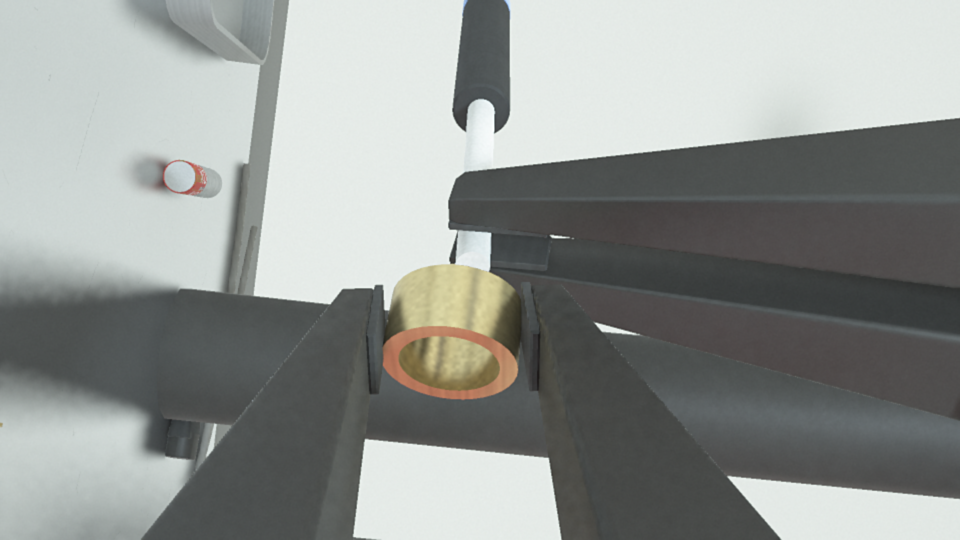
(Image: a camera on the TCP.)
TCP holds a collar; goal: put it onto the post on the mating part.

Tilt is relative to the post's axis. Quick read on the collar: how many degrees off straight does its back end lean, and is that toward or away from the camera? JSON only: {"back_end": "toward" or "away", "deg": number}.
{"back_end": "away", "deg": 17}
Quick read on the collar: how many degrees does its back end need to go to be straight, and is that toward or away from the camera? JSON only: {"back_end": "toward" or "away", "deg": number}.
{"back_end": "toward", "deg": 17}
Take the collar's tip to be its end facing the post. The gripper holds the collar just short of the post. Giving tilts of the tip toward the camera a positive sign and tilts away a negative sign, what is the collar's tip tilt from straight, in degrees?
+17°
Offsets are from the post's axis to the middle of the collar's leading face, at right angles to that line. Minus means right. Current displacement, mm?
2.3 mm
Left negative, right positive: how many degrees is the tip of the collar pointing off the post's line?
3°
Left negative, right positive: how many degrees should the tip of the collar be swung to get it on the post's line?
-3°
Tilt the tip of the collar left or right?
Left
